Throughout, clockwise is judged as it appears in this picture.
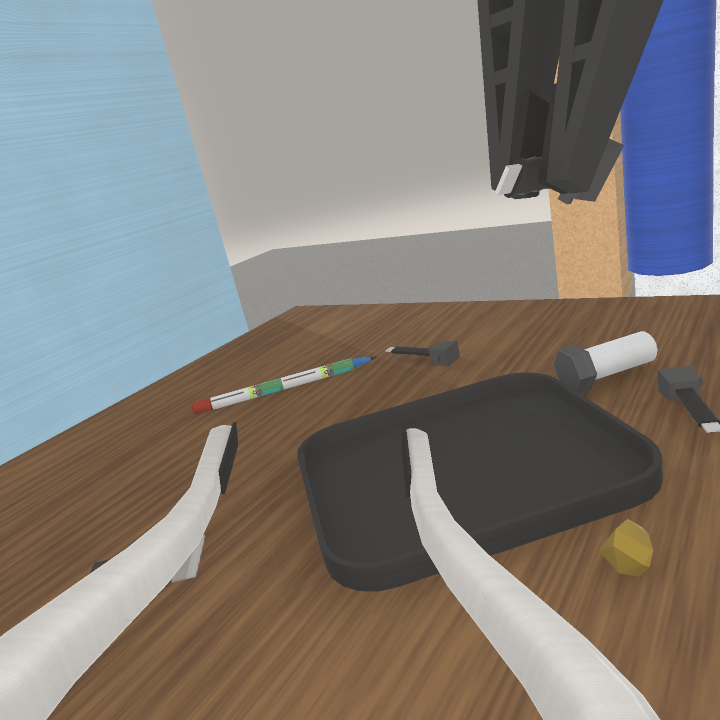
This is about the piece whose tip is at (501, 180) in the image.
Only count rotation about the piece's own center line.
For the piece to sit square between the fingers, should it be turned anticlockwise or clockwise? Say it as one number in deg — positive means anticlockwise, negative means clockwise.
31
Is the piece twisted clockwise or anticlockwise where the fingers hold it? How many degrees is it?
clockwise, 31°
